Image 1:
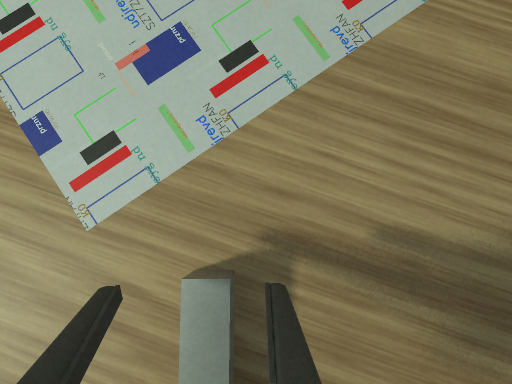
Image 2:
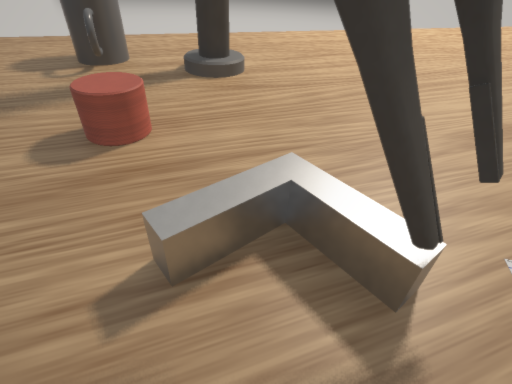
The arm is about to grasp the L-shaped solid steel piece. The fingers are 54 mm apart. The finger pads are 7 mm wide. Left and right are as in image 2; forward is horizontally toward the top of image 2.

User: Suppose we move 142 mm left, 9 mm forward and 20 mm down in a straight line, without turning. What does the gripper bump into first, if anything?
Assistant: Nothing
